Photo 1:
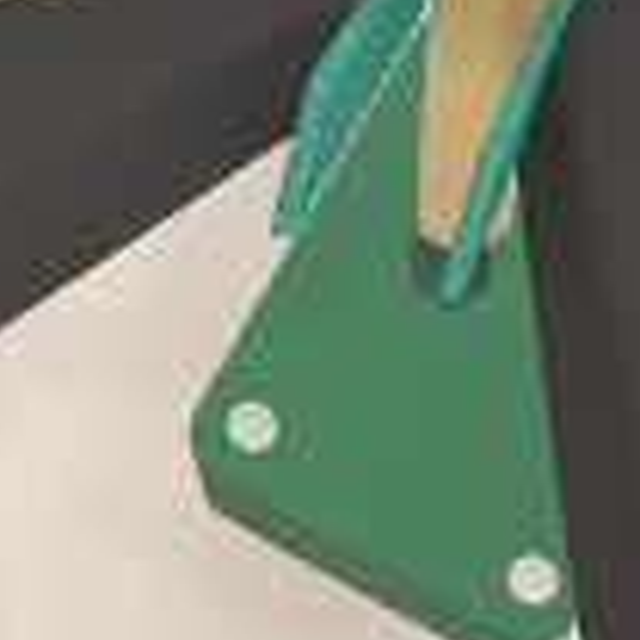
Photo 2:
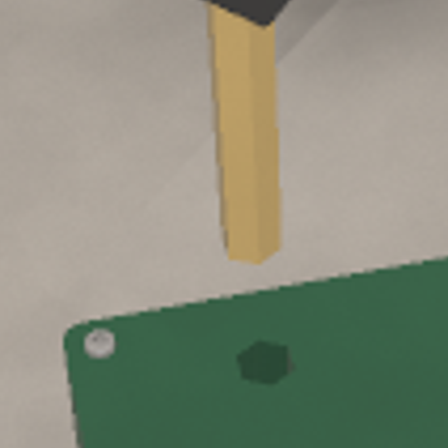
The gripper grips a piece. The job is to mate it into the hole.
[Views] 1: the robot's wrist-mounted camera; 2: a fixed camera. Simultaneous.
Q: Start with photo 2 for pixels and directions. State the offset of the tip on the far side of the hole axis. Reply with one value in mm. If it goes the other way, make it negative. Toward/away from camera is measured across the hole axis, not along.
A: -0.3
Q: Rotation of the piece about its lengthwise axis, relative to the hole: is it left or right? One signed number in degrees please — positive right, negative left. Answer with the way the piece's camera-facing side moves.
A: 2
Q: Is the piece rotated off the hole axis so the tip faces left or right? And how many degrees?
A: 1° right
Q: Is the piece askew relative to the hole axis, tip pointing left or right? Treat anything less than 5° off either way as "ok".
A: ok
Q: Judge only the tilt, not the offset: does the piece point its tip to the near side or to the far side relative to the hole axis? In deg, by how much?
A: 2° to the near side
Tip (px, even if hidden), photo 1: (462, 209)
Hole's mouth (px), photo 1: (451, 264)
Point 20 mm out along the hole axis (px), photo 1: (467, 208)
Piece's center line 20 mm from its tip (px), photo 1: (472, 138)
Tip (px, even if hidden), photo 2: (251, 245)
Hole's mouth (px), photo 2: (265, 362)
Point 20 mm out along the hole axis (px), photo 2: (264, 268)
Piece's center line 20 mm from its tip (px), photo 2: (246, 134)
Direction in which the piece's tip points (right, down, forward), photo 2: [0.10, 0.58, 0.81]
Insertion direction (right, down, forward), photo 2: [0.08, 0.56, 0.83]
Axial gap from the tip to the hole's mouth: 25.0 mm
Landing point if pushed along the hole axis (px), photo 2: (254, 364)
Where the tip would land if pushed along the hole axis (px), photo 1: (443, 279)
